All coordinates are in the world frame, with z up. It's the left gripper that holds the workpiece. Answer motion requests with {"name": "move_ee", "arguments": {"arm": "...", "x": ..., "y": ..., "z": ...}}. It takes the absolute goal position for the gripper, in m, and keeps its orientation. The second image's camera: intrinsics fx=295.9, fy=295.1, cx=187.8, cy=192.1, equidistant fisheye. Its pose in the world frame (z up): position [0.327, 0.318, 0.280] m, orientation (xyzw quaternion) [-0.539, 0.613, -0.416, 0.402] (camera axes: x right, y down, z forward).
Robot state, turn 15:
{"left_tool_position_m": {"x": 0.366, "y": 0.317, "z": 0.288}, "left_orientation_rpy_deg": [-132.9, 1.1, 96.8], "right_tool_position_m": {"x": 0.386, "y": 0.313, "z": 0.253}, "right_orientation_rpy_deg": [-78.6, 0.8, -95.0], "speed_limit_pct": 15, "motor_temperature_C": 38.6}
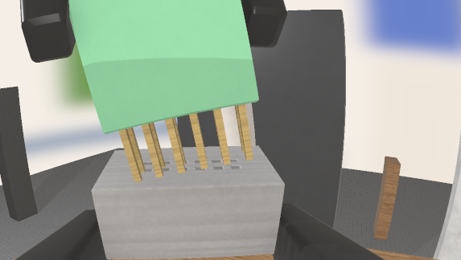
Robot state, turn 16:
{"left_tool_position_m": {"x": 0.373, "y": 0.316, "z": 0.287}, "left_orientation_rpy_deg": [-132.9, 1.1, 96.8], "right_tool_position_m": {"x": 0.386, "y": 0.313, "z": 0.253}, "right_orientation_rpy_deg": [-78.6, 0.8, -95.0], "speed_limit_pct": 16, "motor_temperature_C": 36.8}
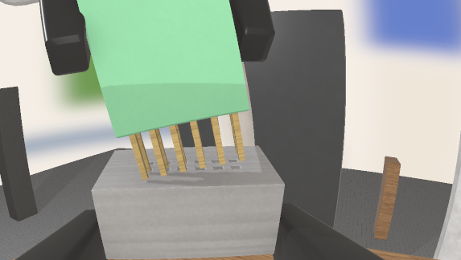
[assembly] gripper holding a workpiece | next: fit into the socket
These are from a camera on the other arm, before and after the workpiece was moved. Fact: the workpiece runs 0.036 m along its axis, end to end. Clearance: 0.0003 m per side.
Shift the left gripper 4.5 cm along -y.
{"name": "move_ee", "arguments": {"arm": "left", "x": 0.373, "y": 0.271, "z": 0.287}}

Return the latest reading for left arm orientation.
[-132.9, 1.1, 96.8]
